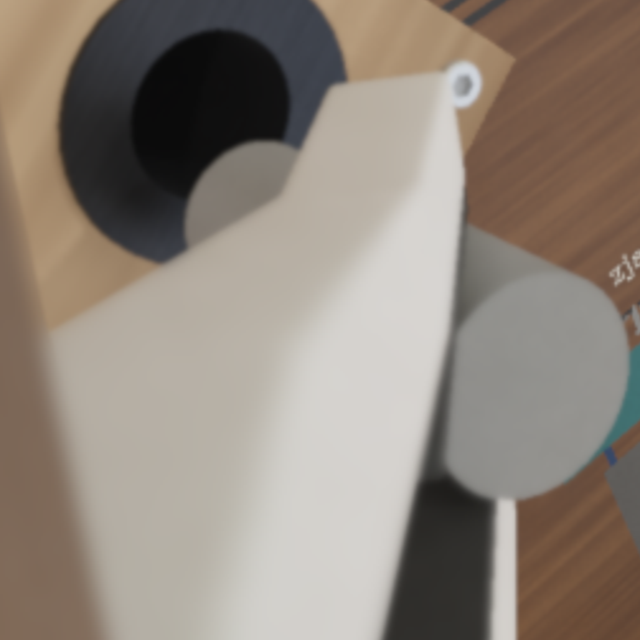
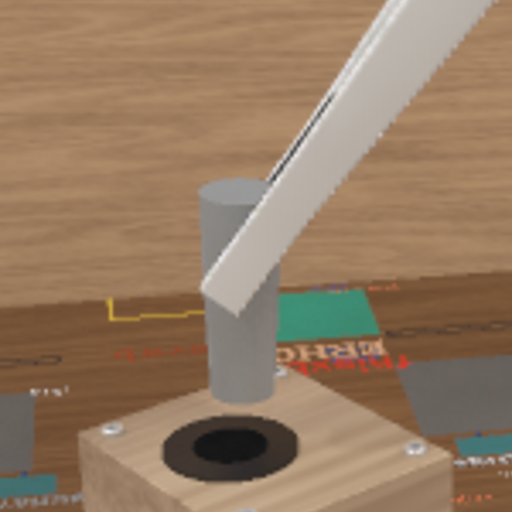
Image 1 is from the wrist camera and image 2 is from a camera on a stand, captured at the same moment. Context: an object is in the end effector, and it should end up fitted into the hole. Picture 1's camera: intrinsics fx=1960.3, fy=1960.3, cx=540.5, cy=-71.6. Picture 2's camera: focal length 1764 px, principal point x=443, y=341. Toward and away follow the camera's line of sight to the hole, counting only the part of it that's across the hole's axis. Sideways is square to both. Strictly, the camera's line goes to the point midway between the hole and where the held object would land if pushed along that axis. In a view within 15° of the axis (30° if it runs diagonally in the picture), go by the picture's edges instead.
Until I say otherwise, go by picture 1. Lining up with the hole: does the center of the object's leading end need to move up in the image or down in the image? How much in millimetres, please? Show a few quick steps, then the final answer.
Tip at x=256, y=215, hole at x=212, y=115
Gap along the axis ≈ 9.5 mm
Pushed straight in, it lands at x=208, y=189
Its miss has a component of 68.4 px down in the image
Scale that way ≈ 11.09 px/mm
Offset = 68.4 / 11.09 = 6.2 mm
So: 6.2 mm up
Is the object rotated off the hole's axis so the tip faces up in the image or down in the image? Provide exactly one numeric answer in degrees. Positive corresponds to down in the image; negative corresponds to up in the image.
-1
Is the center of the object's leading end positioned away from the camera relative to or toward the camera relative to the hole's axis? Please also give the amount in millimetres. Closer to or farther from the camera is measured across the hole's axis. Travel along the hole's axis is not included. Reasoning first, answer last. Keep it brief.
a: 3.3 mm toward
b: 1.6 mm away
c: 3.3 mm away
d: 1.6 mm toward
Picture 1: tip at x=256, y=215, hole at x=212, y=115
Picture 2: tip at x=242, y=390, hole at x=230, y=445
Let g be the gap along the axis, d the offset away from picture 1's camera, and s the offset downward in picture 1
s ≈ 6.2 mm
In picture 1 it looks 7.3 mm out along the axis: 0.49 g + 0.87 d - 0.03 s = 7.3
In picture 2 it looks 11.3 mm out along the axis: 0.89 g + 0.38 d + 0.26 s = 11.3
Solving: g = 9.5 mm, d = 3.3 mm
So: c
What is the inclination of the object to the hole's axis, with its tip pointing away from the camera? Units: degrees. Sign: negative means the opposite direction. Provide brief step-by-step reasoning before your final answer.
Tip at x=256, y=215
30 mm back along its center line: x=429, y=322
If it were straight, that would be at x=439, y=316
The difference has a component of 5.7 px toward the camera
At about 10.52 px/mm, that's 5.7 / 10.52 = 0.5 mm
Its back end leans asin(0.5 / 30) = 1° that way, so its tip points away from the camera
So: 1
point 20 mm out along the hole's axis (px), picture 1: x=319, y=165
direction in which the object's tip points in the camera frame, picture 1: [-0.55, -0.15, 0.82]
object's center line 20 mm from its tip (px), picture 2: x=241, y=303
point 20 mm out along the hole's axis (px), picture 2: x=226, y=358
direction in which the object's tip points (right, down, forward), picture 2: [-0.03, 0.91, 0.41]
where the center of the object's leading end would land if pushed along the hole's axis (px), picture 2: x=244, y=430
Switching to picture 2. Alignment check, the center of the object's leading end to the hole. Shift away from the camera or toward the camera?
toward
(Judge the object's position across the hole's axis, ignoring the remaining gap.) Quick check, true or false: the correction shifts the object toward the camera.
True
